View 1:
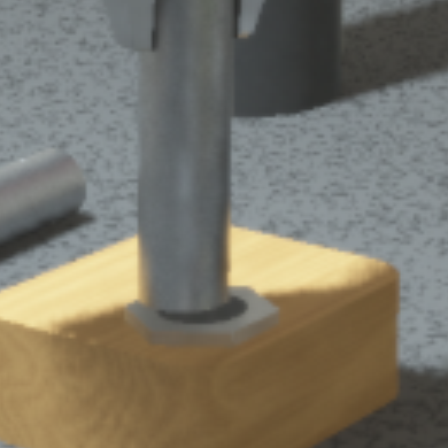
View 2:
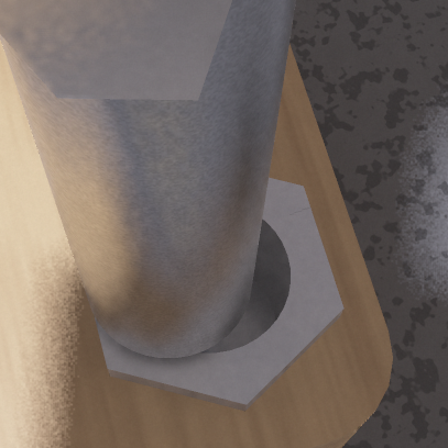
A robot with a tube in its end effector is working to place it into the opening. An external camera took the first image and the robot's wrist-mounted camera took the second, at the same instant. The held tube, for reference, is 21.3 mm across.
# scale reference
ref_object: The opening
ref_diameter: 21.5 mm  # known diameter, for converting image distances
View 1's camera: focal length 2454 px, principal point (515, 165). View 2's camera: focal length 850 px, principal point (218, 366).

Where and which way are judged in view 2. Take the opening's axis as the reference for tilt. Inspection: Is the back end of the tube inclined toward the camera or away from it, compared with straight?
The back end is inclined 1.7° away from the camera.
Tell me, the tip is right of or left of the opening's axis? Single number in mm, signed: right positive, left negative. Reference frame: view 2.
-5
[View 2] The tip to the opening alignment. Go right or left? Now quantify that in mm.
right, 5 mm
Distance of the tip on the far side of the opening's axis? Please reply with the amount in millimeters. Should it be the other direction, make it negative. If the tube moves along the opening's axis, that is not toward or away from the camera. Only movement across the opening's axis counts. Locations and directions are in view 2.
-1
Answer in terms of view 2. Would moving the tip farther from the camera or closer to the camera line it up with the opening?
farther
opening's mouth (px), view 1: (201, 307)
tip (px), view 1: (183, 297)
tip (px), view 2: (169, 279)
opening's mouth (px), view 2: (208, 274)
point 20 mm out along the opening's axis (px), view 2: (210, 205)
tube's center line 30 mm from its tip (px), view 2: (158, 154)
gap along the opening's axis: 2 mm
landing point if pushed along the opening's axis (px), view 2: (169, 283)
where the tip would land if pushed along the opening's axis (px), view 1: (183, 303)
